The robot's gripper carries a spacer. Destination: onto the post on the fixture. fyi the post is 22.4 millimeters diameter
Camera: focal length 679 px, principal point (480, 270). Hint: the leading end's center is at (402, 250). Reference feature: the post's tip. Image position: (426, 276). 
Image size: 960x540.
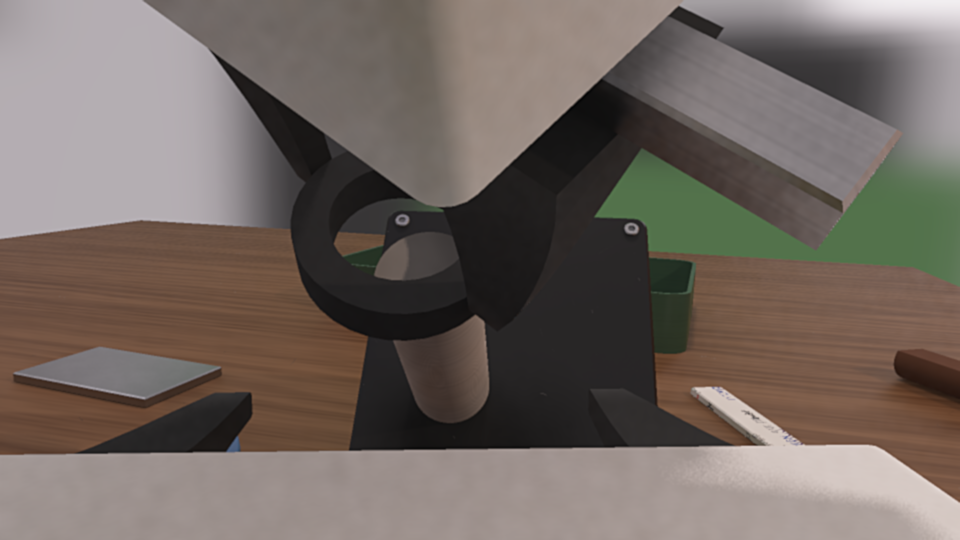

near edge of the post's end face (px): (438, 323)
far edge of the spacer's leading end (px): (383, 175)
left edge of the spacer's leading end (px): (298, 266)
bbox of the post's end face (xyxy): [373, 232, 480, 324]
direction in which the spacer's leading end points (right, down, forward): [-0.10, 0.56, 0.82]
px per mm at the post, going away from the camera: 4.1
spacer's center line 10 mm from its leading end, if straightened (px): (395, 224)
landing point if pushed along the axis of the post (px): (404, 259)

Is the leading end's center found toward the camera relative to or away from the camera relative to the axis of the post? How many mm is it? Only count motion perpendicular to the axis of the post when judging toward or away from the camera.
away, 6 mm

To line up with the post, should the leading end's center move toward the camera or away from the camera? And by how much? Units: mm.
toward, 6 mm

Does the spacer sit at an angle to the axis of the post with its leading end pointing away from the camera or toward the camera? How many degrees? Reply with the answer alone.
toward, 2°

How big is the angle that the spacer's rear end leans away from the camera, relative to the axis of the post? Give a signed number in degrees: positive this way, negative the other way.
2
